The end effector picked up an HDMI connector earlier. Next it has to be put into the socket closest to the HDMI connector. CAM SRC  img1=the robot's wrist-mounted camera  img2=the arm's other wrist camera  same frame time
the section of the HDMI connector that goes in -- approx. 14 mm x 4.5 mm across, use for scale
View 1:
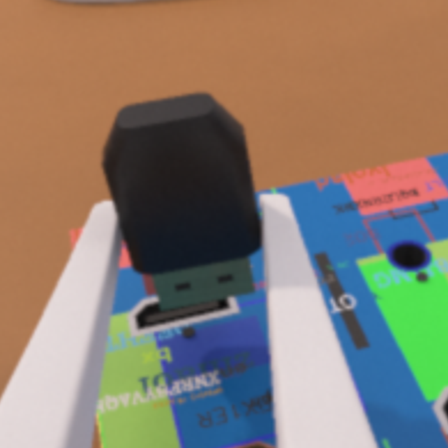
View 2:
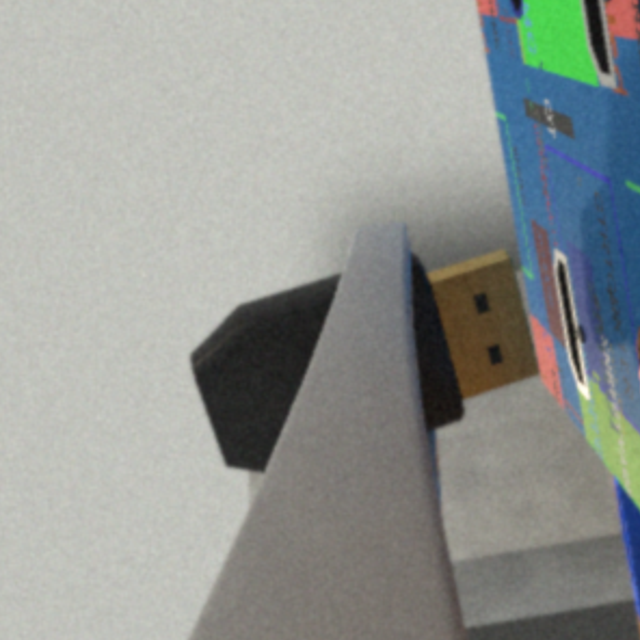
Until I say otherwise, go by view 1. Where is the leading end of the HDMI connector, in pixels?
(207, 291)
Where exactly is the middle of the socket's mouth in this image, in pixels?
(181, 308)
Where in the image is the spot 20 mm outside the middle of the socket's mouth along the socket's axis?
(169, 209)
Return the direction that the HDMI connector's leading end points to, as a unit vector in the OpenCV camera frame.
[0.11, 0.81, 0.58]
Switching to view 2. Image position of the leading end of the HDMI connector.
(521, 308)
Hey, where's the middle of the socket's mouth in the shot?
(569, 321)
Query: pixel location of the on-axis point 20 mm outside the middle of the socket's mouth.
(392, 362)
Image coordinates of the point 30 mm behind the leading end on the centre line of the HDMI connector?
(246, 398)
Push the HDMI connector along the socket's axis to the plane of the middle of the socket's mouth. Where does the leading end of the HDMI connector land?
(572, 296)
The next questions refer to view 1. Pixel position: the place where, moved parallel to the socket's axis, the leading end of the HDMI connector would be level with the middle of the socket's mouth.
(210, 318)
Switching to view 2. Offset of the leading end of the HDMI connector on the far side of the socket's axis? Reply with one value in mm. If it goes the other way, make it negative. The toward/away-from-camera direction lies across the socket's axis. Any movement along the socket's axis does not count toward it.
-4
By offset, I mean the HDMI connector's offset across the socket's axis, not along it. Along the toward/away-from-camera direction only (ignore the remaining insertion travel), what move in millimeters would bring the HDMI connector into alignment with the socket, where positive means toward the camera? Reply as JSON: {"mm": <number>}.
{"mm": -4}
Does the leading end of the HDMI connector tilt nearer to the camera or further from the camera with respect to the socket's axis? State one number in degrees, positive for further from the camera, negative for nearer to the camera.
-2
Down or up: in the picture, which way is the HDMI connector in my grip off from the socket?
up
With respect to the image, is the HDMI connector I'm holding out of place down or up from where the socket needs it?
up
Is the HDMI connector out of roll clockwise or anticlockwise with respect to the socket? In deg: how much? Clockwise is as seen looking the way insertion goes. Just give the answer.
Clockwise, 8°
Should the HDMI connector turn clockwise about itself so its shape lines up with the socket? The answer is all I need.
No
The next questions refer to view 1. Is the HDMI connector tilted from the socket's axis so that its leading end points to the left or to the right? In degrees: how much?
Right, 5°
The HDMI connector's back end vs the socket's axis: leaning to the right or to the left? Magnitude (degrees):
Left, 5°
